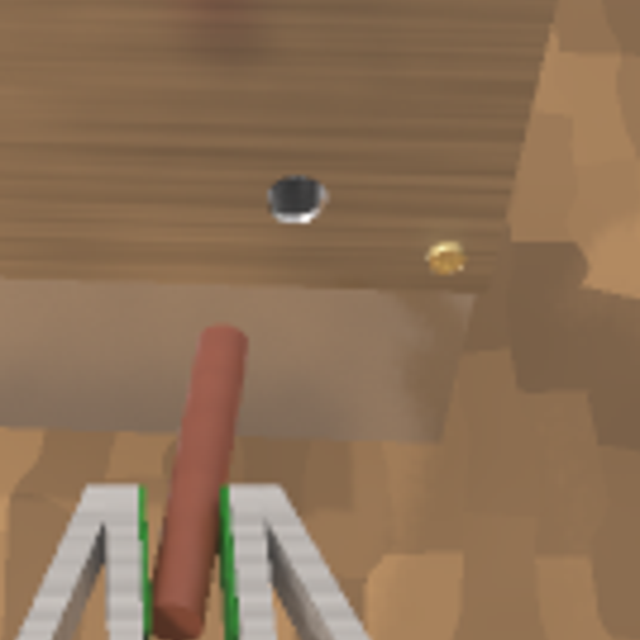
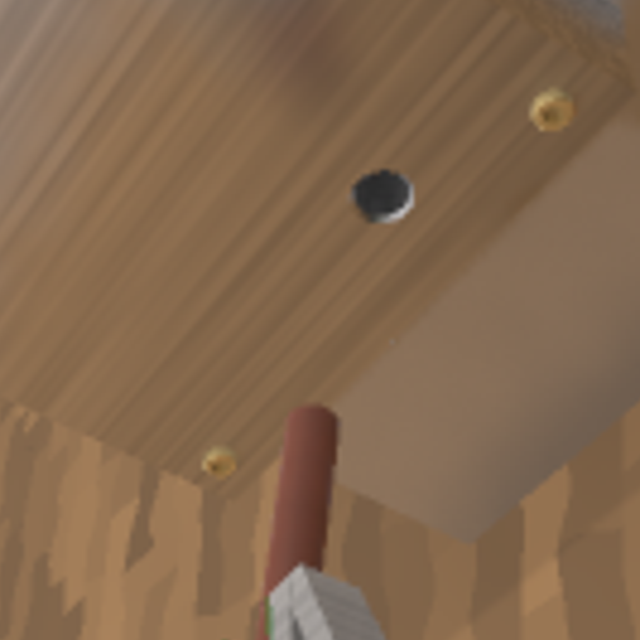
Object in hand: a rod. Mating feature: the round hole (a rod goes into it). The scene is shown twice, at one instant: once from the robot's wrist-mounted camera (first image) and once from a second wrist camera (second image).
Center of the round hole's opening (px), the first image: (296, 199)
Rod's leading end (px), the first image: (223, 344)
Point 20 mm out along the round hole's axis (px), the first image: (301, 325)
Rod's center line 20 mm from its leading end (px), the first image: (198, 487)
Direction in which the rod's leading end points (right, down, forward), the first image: [0.18, -0.72, 0.66]
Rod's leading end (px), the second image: (313, 422)
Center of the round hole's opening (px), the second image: (382, 197)
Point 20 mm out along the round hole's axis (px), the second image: (388, 335)
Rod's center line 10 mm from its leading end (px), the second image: (302, 506)
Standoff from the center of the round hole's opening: 26.3 mm
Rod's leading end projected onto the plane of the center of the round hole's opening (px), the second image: (312, 238)
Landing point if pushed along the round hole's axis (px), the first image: (222, 176)

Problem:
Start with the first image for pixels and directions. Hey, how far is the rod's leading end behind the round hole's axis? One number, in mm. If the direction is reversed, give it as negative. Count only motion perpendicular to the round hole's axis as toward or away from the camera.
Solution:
-3.7

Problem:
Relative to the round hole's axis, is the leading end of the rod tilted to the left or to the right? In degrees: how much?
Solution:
7° right

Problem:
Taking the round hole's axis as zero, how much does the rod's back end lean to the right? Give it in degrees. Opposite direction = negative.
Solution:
-7

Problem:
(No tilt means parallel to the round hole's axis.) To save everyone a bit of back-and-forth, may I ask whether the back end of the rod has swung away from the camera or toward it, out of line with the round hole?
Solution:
Toward

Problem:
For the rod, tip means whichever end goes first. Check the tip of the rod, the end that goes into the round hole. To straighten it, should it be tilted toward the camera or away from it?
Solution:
Toward the camera

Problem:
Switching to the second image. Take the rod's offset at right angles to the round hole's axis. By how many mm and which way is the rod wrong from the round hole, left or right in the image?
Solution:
7.2 mm left

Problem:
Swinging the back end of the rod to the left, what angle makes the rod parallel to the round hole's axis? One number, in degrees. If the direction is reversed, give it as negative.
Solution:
-6

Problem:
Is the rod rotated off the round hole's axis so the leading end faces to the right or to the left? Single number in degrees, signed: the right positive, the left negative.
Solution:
6
